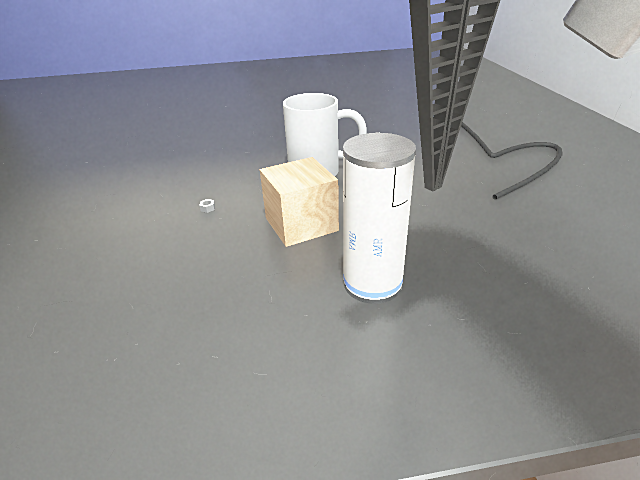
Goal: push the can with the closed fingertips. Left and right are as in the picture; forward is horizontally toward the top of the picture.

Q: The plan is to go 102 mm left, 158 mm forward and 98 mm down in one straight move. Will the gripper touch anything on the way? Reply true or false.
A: true
